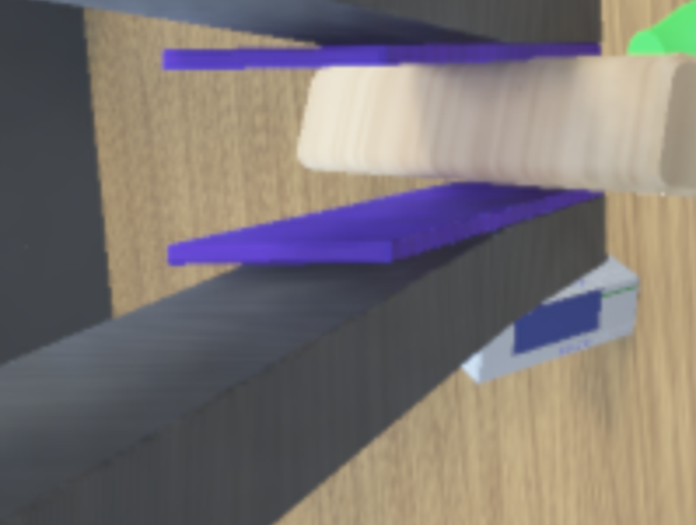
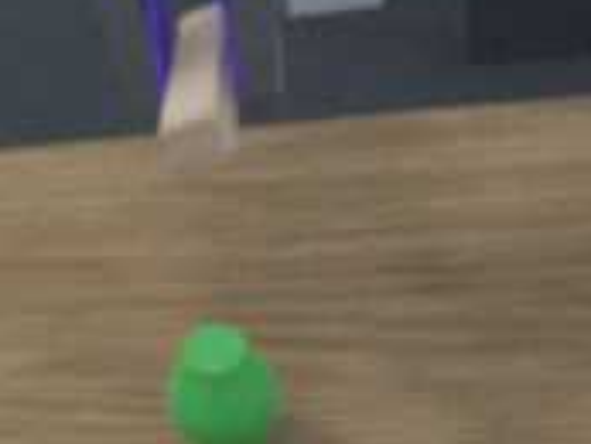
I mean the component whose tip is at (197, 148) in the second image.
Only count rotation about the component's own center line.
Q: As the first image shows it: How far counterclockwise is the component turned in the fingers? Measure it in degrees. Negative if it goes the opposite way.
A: -12
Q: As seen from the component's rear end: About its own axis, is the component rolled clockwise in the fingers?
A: yes
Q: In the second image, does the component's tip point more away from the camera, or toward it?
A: toward
